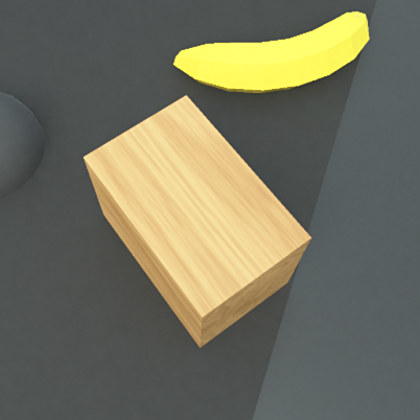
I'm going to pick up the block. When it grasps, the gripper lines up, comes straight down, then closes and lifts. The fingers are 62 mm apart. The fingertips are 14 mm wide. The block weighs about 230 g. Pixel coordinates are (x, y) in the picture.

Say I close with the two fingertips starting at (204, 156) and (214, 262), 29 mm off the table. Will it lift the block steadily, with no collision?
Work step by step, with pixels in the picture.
Way in: a finger hits the block at (192, 116).
Answer: No.
